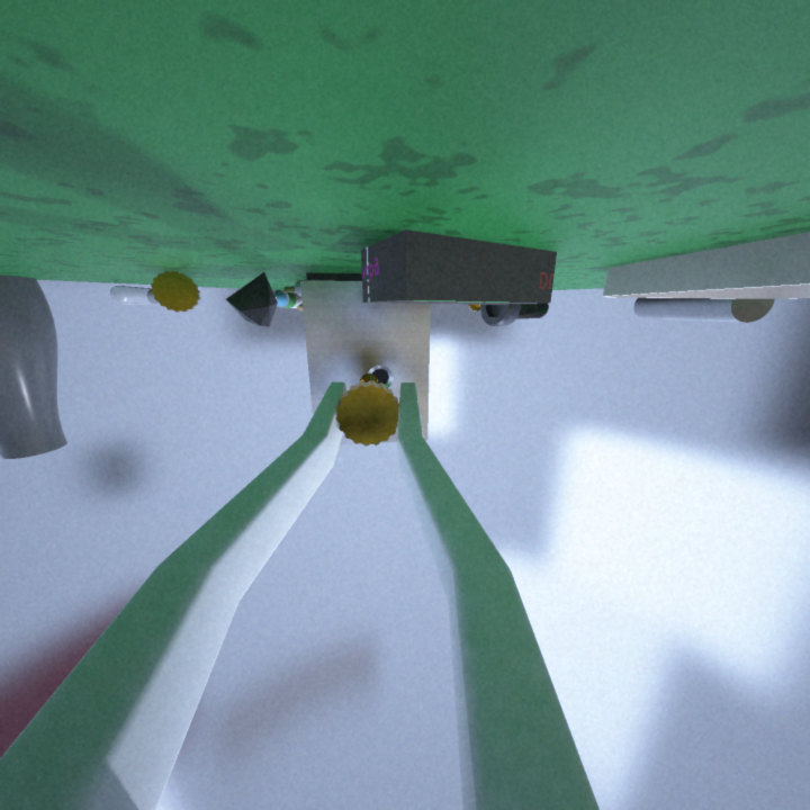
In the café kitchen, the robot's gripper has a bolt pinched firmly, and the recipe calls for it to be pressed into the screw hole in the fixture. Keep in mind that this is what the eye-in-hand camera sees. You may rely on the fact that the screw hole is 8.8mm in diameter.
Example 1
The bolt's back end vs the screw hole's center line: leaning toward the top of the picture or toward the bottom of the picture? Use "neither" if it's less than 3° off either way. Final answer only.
neither

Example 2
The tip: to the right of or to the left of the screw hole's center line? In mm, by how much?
5 mm left

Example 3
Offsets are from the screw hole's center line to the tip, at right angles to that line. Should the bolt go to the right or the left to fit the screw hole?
It should go to the right.
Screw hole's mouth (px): (380, 378)
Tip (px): (368, 381)
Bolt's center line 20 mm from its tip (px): (368, 393)
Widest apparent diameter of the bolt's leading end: 18 px
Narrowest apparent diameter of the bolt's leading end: 17 px
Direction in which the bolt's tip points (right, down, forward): [-0.14, -0.28, 0.95]

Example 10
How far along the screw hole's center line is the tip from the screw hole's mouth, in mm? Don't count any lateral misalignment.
Hard to tell when looking along the axis: about 1 to 16 mm. A look from the side would settle it.
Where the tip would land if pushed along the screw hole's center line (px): (368, 376)
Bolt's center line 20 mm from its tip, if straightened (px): (368, 393)
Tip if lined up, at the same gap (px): (380, 383)
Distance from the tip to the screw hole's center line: 5 mm
